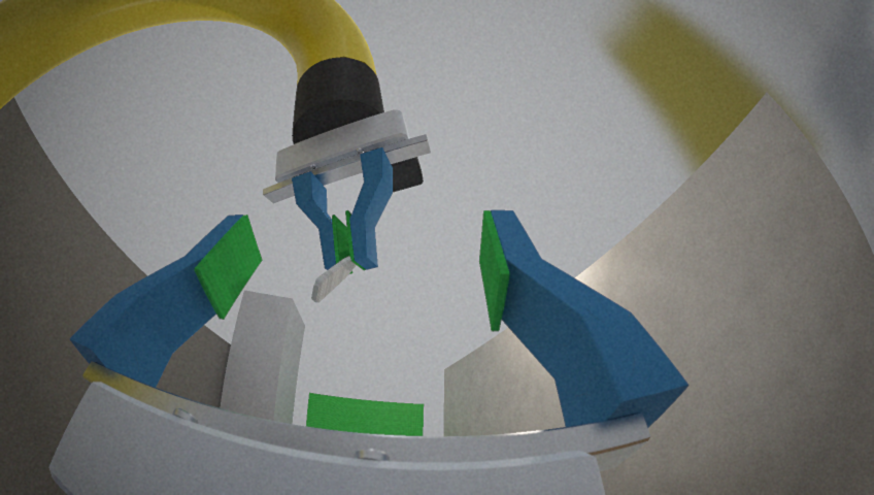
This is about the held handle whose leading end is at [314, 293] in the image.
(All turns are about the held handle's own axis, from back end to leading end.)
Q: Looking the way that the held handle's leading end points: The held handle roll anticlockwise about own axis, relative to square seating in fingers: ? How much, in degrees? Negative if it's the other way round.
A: 32
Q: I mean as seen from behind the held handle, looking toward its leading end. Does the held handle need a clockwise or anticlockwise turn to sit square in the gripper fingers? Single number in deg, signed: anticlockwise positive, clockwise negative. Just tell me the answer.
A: -32
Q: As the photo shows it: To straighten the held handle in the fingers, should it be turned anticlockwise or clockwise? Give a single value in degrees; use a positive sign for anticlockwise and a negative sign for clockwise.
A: 32
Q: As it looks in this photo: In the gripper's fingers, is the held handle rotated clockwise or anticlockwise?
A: Clockwise
